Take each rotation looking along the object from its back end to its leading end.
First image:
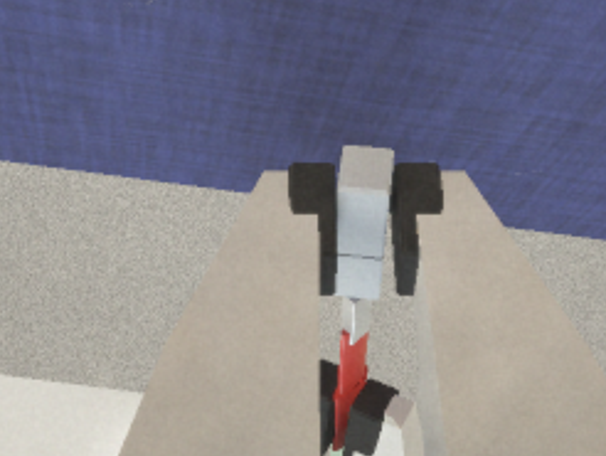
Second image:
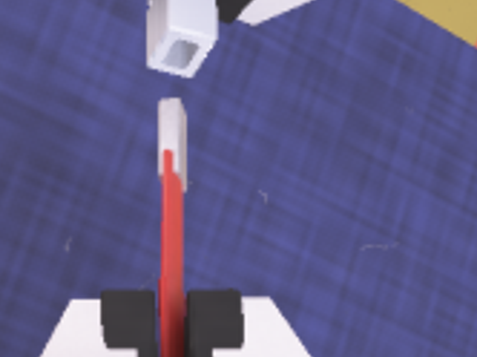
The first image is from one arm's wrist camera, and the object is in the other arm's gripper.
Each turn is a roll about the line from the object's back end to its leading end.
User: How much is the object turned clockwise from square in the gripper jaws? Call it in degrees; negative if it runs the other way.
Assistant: -17
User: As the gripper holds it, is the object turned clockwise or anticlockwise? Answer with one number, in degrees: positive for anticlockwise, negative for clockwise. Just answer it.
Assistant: +17
